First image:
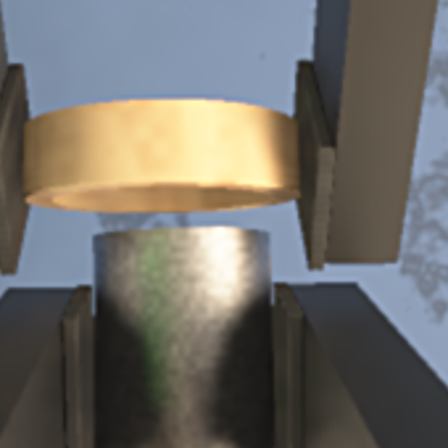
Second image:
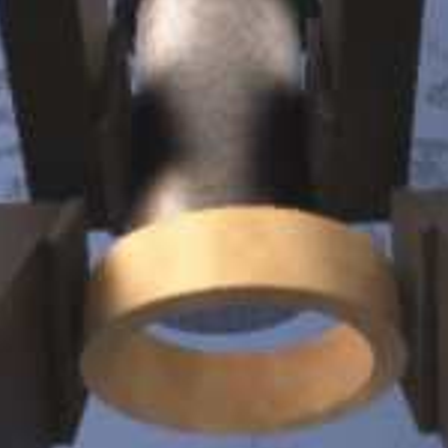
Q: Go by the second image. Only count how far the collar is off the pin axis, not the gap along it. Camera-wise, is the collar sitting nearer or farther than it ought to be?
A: nearer

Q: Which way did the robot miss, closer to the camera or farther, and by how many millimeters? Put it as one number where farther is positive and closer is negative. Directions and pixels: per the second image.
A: -5.8 mm

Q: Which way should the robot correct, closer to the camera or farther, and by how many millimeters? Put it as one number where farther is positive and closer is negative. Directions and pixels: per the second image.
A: +5.8 mm

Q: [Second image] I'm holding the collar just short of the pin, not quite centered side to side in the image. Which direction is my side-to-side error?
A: Rightward.

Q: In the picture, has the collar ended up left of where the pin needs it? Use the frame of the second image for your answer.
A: No
